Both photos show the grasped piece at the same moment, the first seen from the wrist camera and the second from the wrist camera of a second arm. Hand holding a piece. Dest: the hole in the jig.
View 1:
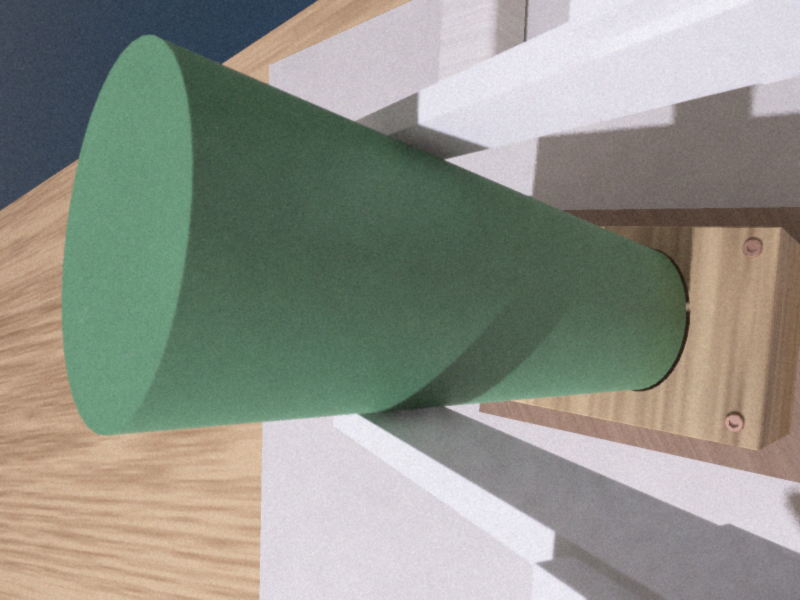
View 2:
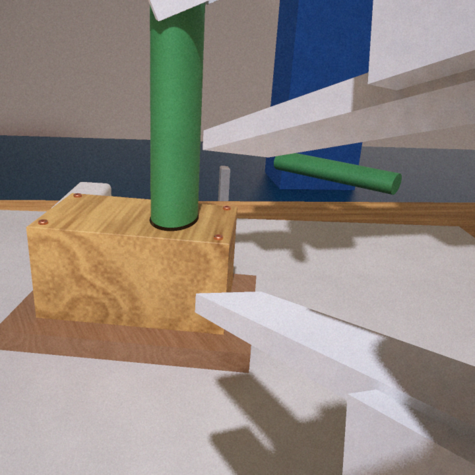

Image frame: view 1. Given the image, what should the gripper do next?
It's lined up and straight, so guide it straight in.
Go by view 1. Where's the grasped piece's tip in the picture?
[640, 319]
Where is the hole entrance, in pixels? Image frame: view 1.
[642, 319]
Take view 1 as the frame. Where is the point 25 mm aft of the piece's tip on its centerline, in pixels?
[604, 313]
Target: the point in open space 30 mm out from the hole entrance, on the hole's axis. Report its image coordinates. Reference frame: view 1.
[598, 312]
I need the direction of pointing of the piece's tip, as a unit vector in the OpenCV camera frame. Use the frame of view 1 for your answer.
[0.63, 0.08, 0.77]
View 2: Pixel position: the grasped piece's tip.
[174, 214]
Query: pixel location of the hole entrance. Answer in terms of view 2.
[174, 217]
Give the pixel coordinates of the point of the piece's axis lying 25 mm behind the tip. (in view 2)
[175, 165]
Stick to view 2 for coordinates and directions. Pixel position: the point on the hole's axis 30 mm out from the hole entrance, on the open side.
[175, 158]
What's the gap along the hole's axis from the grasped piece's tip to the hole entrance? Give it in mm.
1.5 mm
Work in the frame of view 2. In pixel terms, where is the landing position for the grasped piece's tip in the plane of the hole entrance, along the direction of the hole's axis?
[174, 217]
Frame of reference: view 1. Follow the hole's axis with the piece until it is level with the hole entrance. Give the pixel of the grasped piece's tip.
[642, 319]
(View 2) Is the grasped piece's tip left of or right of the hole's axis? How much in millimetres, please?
0.0 mm
